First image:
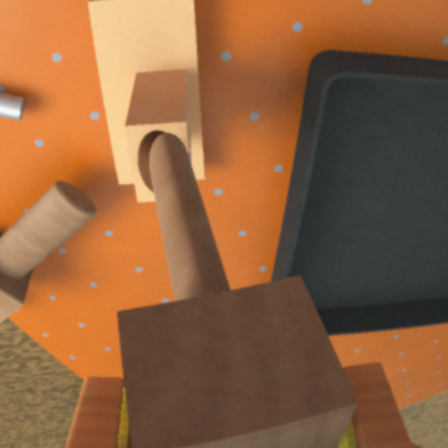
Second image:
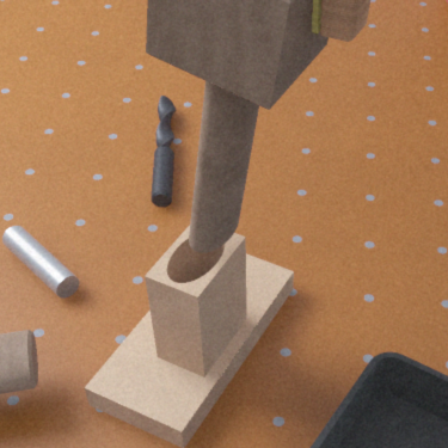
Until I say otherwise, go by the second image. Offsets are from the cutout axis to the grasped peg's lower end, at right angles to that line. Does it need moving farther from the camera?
No.

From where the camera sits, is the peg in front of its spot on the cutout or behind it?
behind

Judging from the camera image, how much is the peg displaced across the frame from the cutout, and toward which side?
6.7 mm toward the right

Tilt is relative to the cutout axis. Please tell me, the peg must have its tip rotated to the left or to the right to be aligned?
To the right.

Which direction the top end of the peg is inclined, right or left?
It is inclined to the right.

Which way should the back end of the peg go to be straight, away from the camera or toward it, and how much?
Away from the camera, 5 degrees.
